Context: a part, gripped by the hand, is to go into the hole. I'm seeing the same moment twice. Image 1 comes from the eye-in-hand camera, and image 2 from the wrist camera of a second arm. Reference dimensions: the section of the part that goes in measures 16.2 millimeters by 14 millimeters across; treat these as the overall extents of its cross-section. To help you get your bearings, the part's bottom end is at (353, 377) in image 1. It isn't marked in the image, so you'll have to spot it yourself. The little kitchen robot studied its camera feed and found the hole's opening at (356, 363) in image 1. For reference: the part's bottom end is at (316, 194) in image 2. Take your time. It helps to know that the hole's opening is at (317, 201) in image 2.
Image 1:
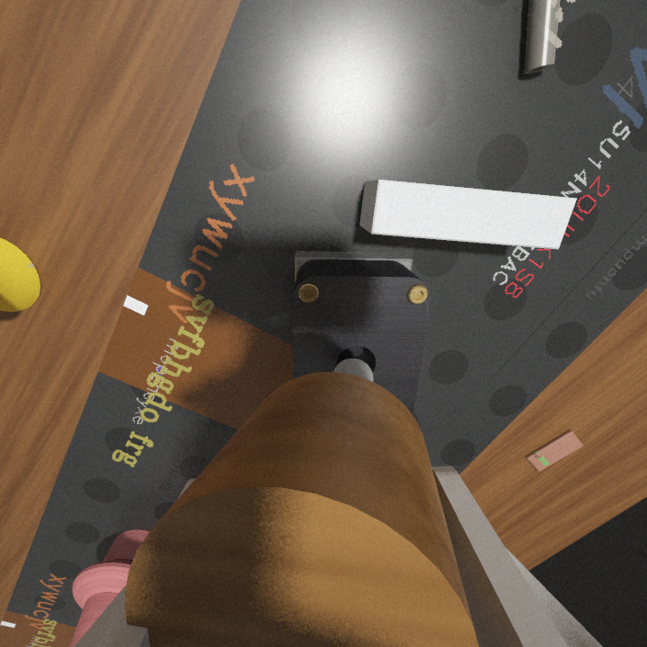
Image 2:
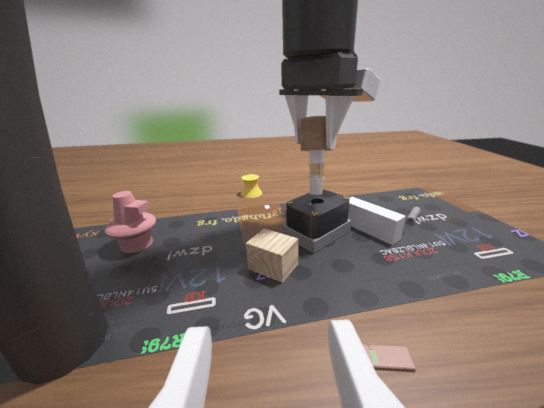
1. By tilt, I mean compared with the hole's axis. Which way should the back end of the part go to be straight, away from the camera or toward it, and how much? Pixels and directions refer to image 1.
Away from the camera, 15 degrees.

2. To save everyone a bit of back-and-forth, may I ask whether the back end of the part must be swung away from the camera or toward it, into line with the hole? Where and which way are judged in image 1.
Away
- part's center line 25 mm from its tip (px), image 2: (316, 171)

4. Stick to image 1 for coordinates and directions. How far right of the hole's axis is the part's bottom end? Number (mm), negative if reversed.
-2

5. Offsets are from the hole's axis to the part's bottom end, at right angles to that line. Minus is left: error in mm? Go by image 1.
-2 mm
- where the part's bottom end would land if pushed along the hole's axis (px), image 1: (350, 365)

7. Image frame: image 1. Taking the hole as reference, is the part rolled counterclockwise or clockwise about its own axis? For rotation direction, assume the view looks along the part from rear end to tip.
counterclockwise
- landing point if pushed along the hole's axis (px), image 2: (315, 200)

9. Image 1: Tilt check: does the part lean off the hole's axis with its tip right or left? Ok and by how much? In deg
8° right

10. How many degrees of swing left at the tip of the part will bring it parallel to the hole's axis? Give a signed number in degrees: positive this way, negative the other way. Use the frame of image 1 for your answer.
8
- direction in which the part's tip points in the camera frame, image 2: [0.00, 0.99, 0.14]

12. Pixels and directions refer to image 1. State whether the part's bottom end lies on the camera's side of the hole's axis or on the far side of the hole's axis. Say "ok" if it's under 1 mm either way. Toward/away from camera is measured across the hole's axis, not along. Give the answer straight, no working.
ok
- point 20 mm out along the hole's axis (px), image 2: (318, 184)
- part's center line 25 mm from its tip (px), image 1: (345, 408)
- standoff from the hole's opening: 8 mm

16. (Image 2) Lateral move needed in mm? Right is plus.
2 mm

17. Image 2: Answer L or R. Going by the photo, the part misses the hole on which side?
L

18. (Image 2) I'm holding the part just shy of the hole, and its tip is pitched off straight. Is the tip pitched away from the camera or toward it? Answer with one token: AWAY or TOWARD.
TOWARD

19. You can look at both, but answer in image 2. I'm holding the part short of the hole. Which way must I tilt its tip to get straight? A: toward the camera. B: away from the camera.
B
